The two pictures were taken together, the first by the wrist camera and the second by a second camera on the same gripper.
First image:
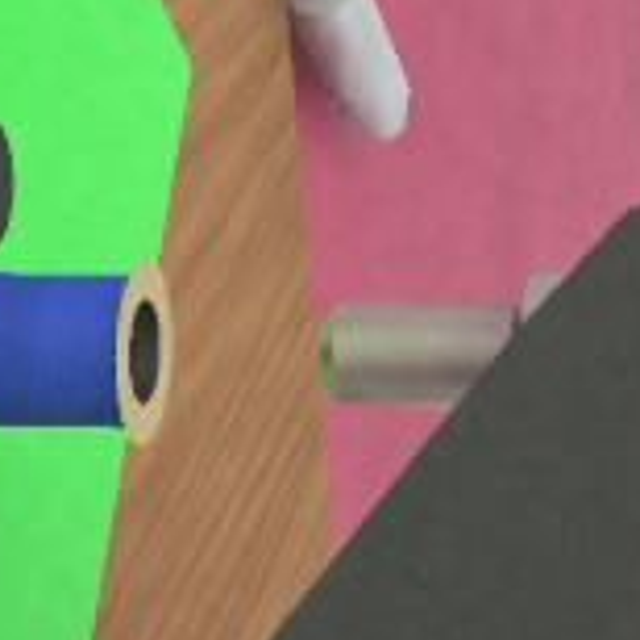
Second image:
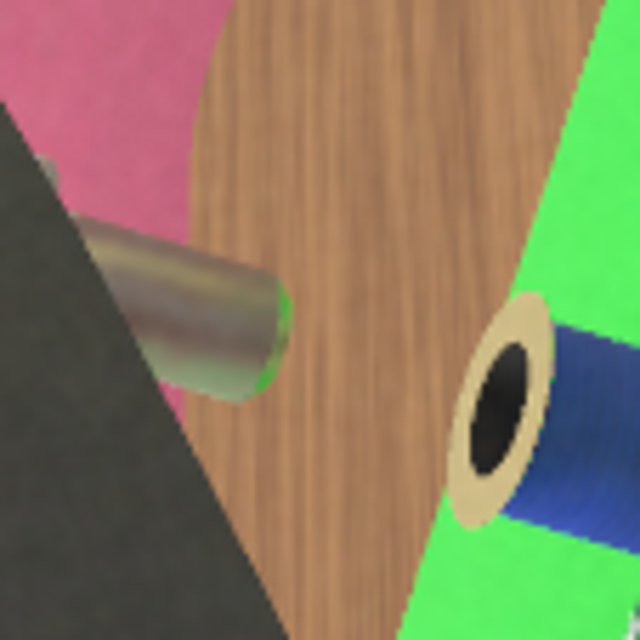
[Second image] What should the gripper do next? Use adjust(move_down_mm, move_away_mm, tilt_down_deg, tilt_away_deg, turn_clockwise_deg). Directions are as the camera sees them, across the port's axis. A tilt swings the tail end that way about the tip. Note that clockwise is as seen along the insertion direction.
adjust(0.0, 0.0, 0, 0, 0)
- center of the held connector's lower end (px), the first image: [328, 354]
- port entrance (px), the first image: [144, 351]
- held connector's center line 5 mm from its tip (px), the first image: [420, 355]
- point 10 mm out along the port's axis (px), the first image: [328, 354]
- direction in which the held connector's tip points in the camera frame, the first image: [-1.00, -0.02, 0.02]
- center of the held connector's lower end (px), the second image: [273, 343]
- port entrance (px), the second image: [499, 409]
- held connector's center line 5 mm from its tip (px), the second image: [158, 308]
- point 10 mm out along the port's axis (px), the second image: [273, 342]
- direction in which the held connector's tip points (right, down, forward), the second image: [0.94, 0.29, 0.16]
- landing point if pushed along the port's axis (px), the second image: [499, 410]
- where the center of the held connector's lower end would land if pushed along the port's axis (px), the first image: [144, 351]
